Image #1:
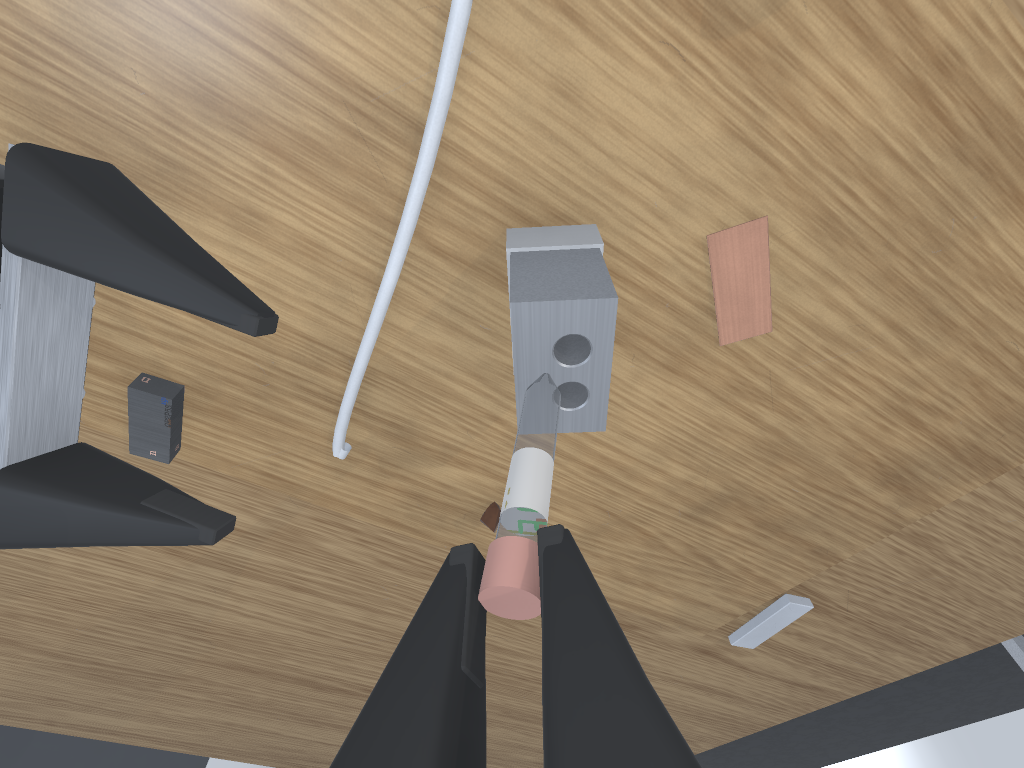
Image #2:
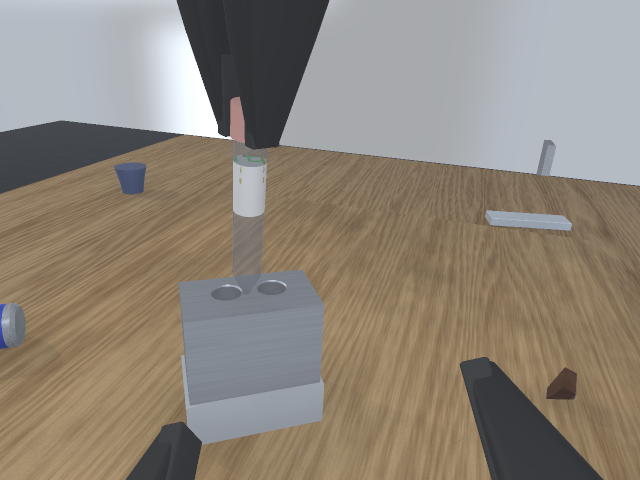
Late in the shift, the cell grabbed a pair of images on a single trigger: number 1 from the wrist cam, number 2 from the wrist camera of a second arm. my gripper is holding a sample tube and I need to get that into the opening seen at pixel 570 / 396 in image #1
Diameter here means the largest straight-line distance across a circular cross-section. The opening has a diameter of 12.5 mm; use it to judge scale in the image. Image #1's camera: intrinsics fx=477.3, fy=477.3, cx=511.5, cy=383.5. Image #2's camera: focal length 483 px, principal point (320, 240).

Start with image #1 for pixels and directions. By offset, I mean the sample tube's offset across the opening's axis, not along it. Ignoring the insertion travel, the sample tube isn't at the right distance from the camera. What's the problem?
It's too close to the camera.
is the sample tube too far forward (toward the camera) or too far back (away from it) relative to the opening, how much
too far forward, 13.7 mm
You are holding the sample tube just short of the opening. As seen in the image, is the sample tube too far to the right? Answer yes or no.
No
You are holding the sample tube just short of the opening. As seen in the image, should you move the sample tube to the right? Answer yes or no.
Yes
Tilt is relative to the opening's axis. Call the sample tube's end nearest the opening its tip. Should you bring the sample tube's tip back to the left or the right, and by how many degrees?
The left, 8.7°
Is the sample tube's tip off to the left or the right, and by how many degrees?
The right, 8.7°
